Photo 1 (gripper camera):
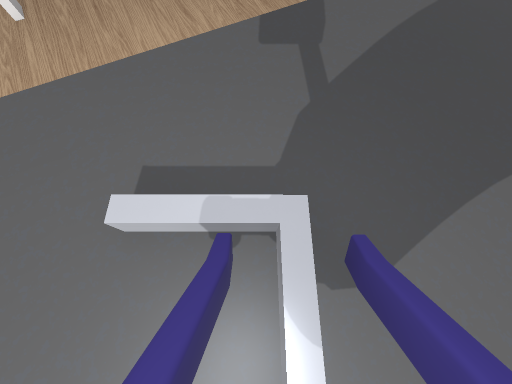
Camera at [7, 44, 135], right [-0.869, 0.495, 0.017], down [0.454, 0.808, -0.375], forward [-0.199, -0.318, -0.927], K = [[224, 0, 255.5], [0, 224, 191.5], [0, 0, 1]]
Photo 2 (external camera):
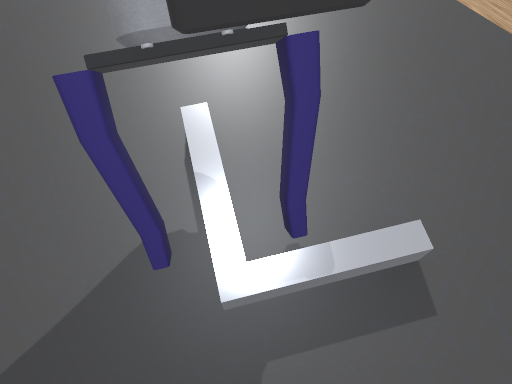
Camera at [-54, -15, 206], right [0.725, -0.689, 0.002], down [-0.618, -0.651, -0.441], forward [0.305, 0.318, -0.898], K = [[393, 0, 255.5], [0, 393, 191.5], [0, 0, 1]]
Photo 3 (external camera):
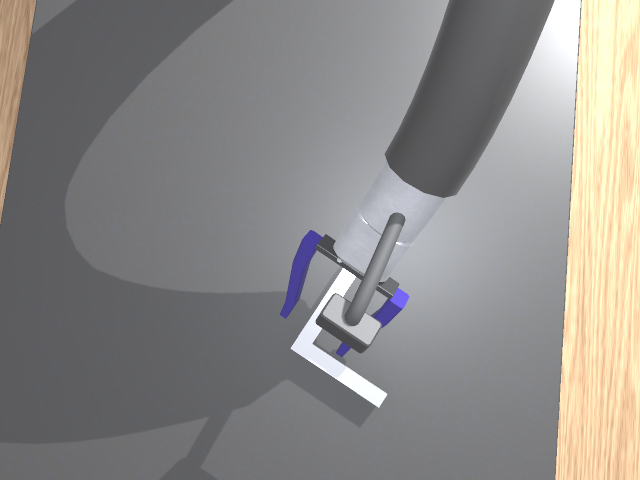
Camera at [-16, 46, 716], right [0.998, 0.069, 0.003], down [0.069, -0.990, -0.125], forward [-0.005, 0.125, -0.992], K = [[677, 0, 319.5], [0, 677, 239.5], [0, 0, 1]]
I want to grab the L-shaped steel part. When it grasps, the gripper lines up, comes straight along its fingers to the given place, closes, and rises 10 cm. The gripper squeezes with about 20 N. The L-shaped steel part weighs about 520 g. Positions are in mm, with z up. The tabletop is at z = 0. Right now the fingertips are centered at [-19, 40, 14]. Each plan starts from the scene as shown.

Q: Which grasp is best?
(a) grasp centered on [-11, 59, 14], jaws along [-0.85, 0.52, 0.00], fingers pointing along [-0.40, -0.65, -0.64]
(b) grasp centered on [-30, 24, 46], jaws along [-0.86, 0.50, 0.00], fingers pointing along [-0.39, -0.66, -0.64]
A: (a)
